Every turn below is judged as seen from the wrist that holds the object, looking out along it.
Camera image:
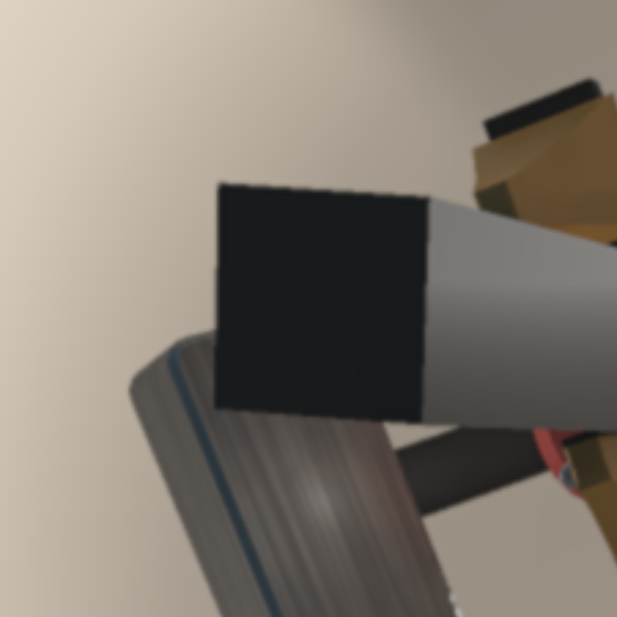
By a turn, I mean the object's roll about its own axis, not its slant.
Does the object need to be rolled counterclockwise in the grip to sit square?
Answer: No
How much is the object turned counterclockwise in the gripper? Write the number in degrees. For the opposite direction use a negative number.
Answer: 23
